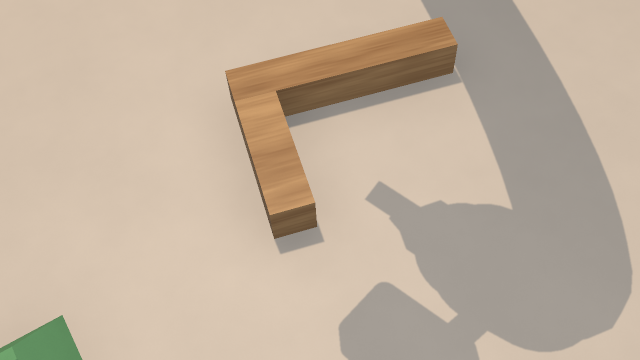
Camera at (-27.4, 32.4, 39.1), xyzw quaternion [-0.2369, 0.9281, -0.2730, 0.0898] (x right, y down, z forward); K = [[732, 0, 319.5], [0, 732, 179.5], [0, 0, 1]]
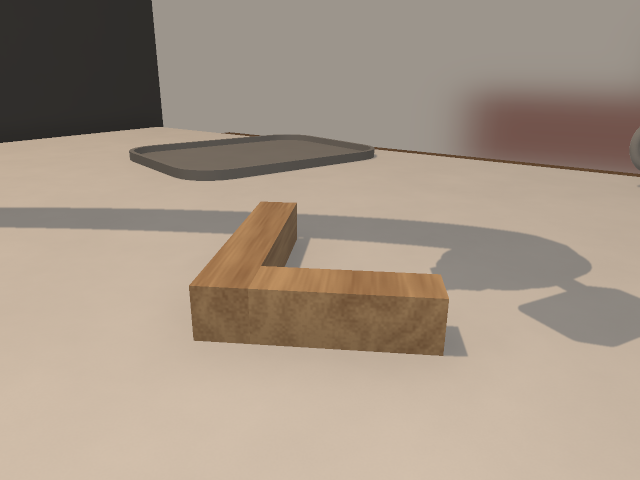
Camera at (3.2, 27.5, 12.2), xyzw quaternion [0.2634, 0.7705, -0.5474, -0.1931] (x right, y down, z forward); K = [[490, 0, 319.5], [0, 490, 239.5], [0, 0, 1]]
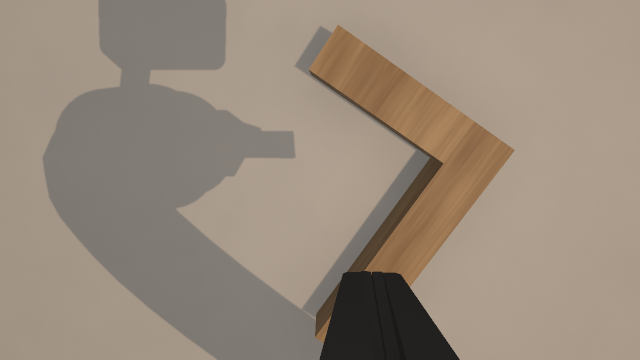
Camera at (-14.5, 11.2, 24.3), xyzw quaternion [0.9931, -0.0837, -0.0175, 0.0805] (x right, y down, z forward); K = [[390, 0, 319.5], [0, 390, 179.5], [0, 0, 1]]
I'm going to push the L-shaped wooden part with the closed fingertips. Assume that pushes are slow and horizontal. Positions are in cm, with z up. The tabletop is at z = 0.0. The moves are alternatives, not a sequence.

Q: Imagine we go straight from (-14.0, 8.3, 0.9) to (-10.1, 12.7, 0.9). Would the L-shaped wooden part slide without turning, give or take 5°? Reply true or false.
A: false

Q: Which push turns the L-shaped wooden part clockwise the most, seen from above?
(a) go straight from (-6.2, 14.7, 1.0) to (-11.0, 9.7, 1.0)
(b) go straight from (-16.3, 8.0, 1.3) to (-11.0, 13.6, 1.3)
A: (b)

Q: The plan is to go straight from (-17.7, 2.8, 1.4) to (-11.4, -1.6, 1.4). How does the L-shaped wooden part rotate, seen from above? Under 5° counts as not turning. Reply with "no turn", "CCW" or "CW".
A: CCW

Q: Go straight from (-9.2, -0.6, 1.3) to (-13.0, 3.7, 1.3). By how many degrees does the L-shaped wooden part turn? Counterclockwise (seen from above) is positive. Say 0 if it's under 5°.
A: -20

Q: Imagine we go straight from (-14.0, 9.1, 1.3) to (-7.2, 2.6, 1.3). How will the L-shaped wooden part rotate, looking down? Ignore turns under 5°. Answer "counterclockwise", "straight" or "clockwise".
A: straight
